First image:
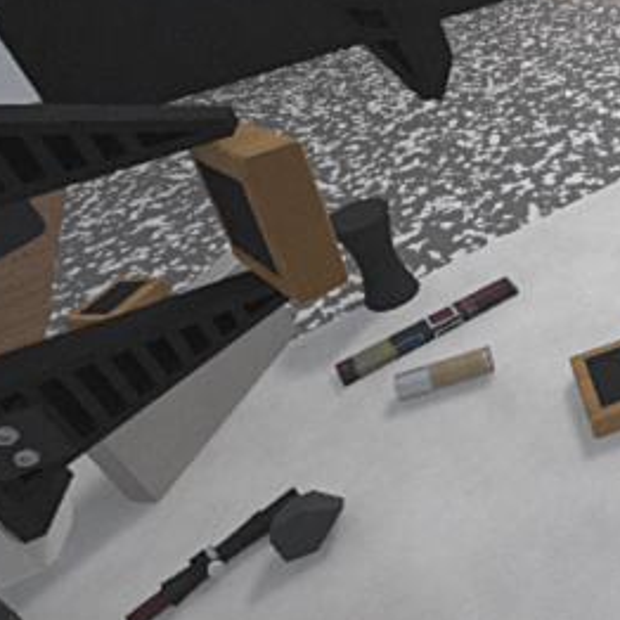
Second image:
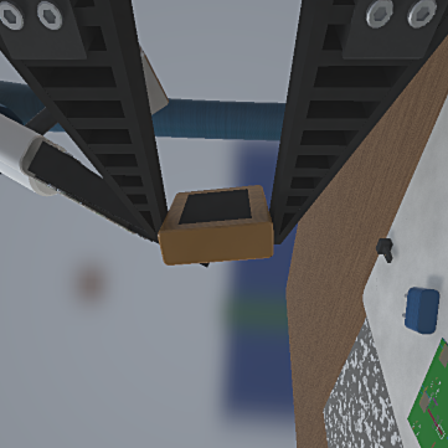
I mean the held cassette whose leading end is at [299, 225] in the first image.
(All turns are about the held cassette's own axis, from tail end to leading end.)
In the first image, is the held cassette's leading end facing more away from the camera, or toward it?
Toward
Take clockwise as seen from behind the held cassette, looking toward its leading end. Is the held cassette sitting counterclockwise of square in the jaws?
Yes
